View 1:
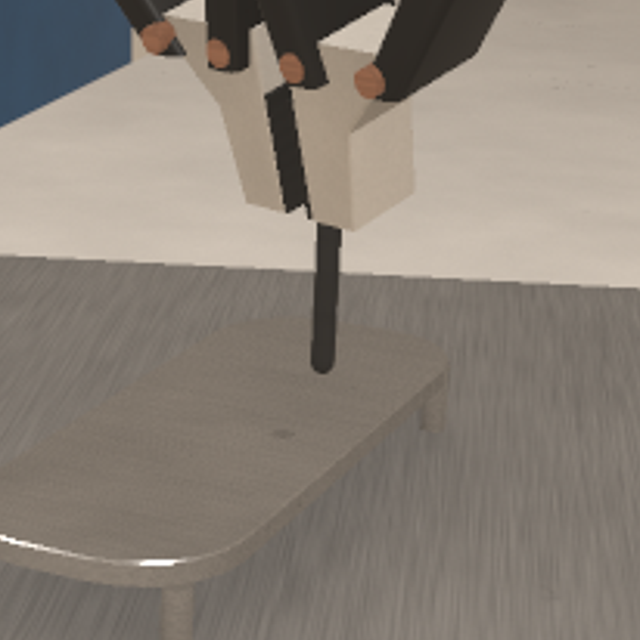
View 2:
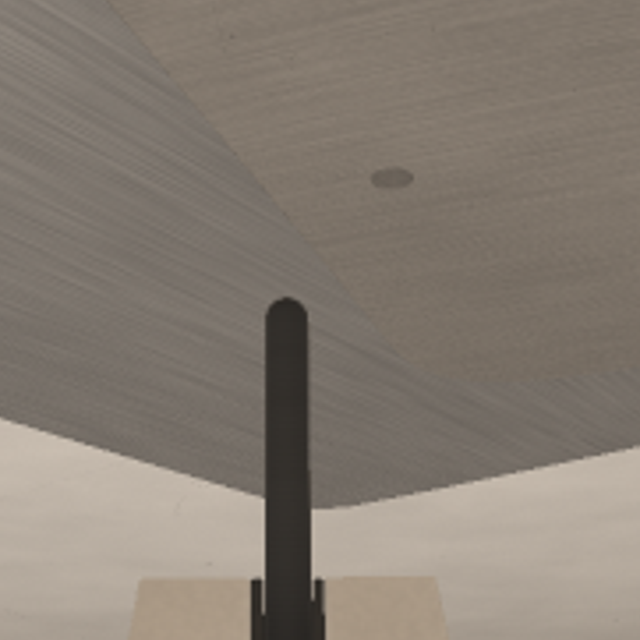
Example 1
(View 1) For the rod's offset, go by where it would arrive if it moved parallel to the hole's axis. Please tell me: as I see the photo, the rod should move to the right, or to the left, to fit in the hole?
To the left
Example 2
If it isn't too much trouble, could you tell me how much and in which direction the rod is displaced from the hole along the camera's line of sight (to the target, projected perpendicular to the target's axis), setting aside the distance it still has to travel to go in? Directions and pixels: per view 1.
9 mm toward the camera
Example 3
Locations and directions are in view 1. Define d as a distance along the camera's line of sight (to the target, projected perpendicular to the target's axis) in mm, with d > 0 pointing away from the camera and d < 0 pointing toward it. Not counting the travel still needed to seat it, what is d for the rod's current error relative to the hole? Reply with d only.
-9
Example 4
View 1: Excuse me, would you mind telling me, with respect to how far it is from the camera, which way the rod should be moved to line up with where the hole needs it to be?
Farther from the camera
